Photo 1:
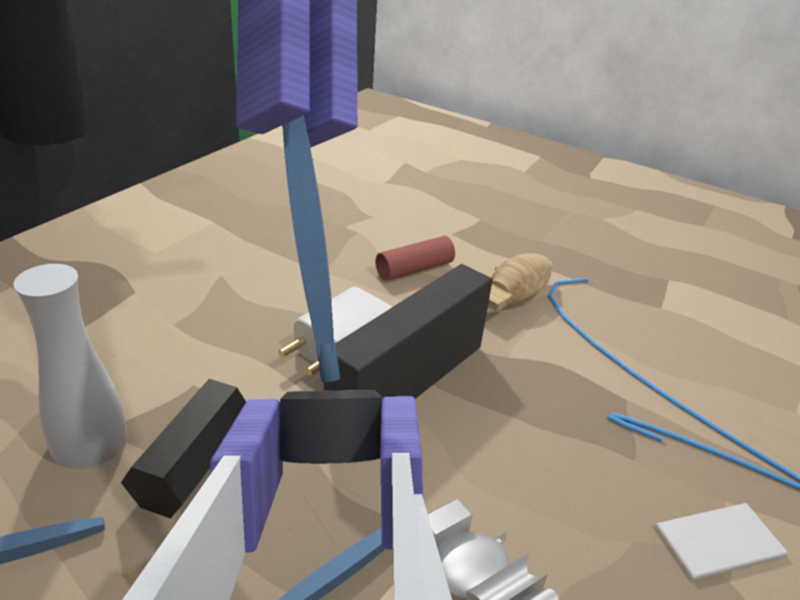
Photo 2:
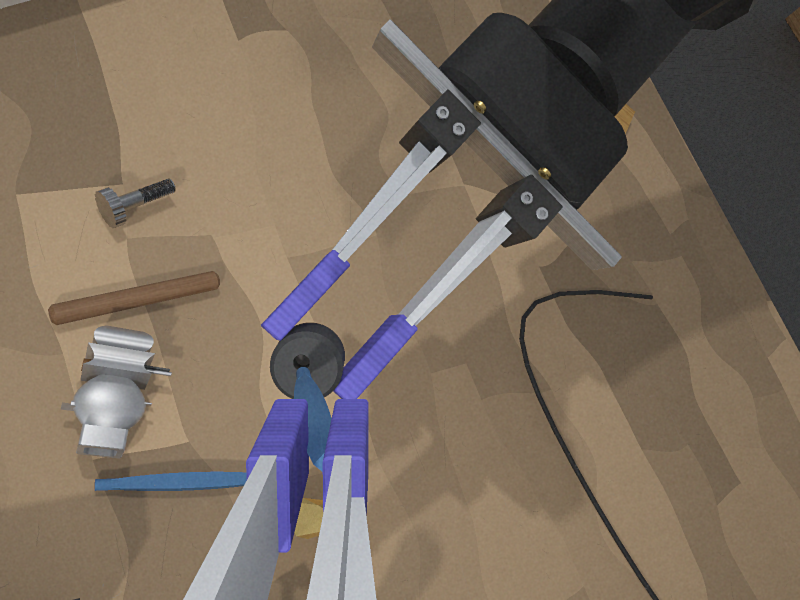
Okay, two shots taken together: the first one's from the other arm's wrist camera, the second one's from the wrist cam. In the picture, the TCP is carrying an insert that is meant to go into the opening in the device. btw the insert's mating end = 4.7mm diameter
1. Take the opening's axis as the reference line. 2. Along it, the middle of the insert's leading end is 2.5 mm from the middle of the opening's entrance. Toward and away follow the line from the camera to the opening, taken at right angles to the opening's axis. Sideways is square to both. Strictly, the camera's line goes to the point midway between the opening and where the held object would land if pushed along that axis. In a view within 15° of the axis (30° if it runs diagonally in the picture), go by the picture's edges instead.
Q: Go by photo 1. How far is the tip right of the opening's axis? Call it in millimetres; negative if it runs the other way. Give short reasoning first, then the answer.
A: Tip at (330, 380), opening at (340, 390)
Gap along the axis ≈ 2.5 mm
Pushed straight in, it lands at (330, 390)
Its miss has a component of 10.2 px left
Scale that way ≈ 4.12 px/mm
Offset = 10.2 / 4.12 = 2.5 mm
Answer: -2.5

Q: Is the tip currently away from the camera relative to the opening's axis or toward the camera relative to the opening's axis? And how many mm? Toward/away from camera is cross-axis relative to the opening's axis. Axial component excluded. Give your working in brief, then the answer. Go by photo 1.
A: Photo 1: tip at (330, 380), opening at (340, 390)
Photo 2: tip at (302, 373), opening at (301, 362)
Let g be the gap along the axis, d the offset away from photo 1's camera, and s the offset to the right in photo 1
s ≈ -2.5 mm
In photo 1 it looks 2.5 mm out along the axis: 1.0 g + 0.01 d = 2.5
In photo 2 it looks 3.1 mm out along the axis: 0.29 g + 0.92 d - 0.26 s = 3.1
Solving: g = 2.5 mm, d = 1.9 mm
Answer: away, 1.9 mm

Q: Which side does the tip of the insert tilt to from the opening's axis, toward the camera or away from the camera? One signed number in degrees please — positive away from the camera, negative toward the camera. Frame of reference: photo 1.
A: +6

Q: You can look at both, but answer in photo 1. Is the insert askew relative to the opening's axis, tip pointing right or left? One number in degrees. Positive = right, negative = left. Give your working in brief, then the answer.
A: Tip at (330, 380)
50 mm back along its center line: (301, 178)
If it were straight, that would be at (330, 182)
The difference has a component of 27.6 px left
At about 4.03 px/mm, that's 27.6 / 4.03 = 6.8 mm
Its back end leans asin(6.8 / 50) = 8° that way, so its tip points right
Answer: +8

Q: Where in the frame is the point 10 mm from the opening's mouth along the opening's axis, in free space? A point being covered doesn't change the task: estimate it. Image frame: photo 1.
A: (340, 349)

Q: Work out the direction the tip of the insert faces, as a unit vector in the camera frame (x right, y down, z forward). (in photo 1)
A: [0.14, 0.99, 0.00]

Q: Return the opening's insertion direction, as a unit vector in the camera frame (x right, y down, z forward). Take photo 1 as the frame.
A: [0.02, 0.99, -0.12]

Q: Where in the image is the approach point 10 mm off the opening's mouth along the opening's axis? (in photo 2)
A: (297, 371)

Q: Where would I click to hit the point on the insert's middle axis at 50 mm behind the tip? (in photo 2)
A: (315, 427)

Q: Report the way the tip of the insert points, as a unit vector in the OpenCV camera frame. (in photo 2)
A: [-0.20, -0.18, 0.96]

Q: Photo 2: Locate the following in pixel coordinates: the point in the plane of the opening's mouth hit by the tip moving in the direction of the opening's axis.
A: (303, 371)
